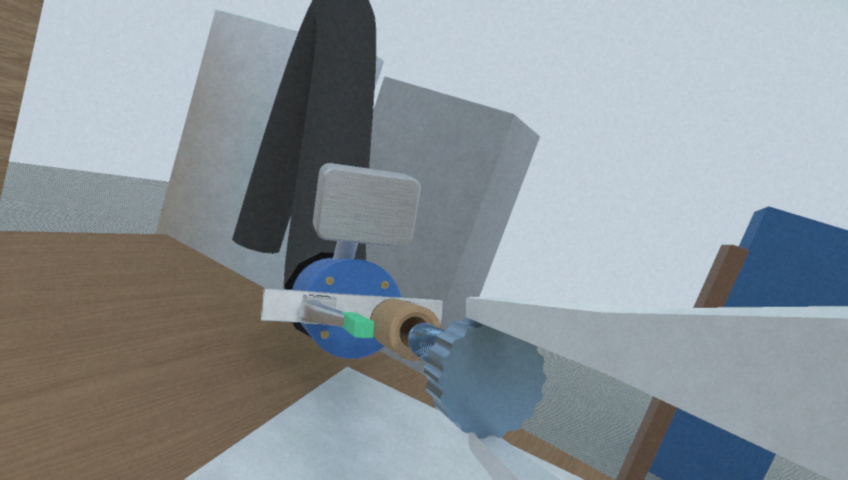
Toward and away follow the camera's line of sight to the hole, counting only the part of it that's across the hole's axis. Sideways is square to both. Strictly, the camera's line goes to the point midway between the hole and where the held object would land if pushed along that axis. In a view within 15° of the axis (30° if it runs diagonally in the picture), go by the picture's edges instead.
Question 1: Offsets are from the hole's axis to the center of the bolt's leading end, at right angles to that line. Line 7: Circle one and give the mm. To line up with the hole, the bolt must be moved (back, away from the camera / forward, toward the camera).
Back, away from the camera, 4.2 mm

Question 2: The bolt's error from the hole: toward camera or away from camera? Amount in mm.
Toward camera, 4.2 mm.
